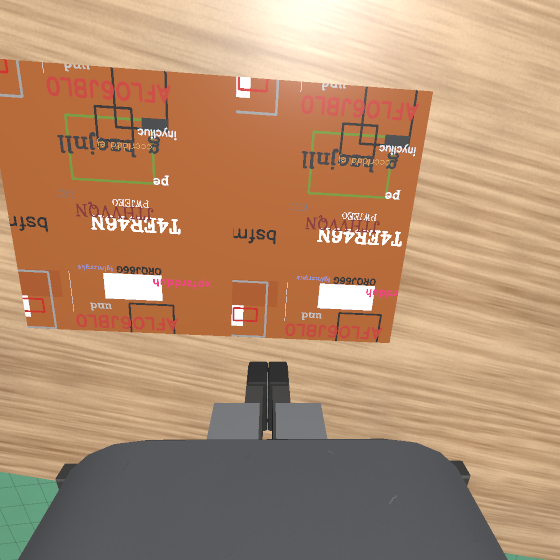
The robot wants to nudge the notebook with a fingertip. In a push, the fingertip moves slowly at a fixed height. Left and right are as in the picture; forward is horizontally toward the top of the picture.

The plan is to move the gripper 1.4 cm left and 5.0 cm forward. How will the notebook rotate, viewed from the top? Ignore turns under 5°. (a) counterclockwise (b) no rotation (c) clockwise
b
